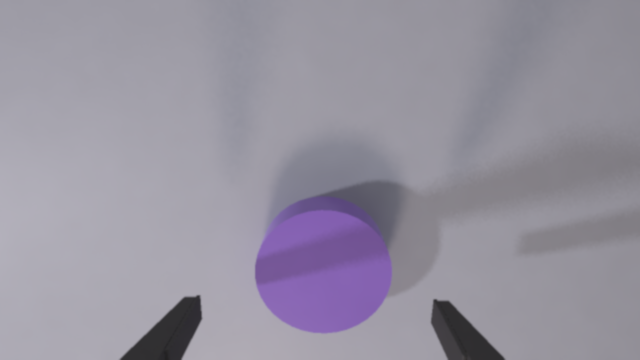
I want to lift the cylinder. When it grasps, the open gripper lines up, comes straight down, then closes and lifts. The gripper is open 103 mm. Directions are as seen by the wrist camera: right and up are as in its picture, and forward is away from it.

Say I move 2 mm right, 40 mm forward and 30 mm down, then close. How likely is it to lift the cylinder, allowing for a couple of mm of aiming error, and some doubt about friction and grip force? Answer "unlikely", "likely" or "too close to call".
unlikely
